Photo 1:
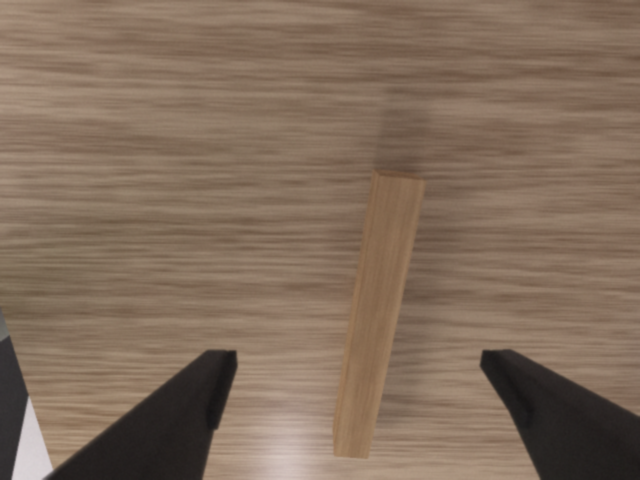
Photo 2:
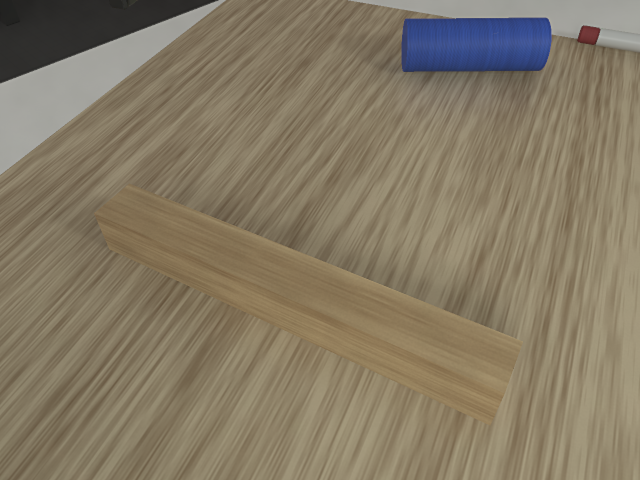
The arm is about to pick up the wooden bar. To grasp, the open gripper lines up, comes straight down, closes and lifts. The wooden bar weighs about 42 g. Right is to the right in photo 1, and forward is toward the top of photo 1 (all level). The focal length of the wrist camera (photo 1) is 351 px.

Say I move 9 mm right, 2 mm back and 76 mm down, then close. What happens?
The fingers miss it, and close on air.

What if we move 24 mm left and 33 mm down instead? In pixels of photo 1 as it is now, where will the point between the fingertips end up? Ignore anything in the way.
(275, 292)

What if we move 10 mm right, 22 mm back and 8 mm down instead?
(386, 403)

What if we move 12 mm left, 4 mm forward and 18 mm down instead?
(309, 304)

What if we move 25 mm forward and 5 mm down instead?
(360, 251)

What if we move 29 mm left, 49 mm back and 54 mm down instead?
(273, 371)

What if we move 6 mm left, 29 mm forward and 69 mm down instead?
(326, 183)
